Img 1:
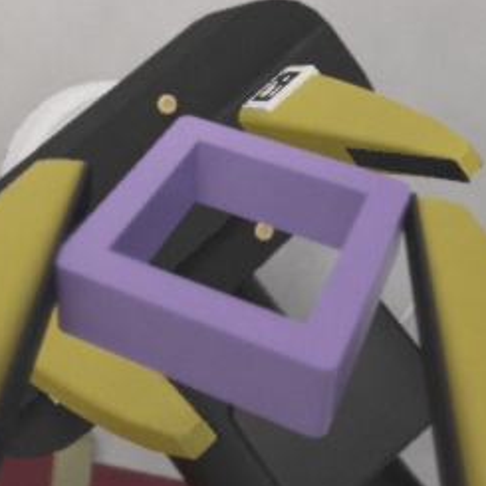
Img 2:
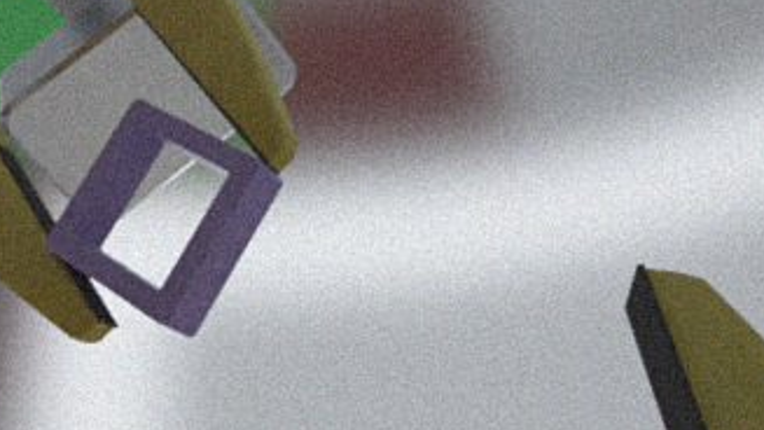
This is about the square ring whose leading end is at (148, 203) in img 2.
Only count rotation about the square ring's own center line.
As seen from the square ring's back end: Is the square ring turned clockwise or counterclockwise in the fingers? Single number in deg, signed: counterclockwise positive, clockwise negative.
-19
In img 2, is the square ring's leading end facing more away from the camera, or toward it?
toward
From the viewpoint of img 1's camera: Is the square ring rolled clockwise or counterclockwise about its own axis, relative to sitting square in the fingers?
clockwise
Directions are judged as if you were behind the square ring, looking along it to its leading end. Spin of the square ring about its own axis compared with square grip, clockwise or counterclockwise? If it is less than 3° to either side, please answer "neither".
clockwise
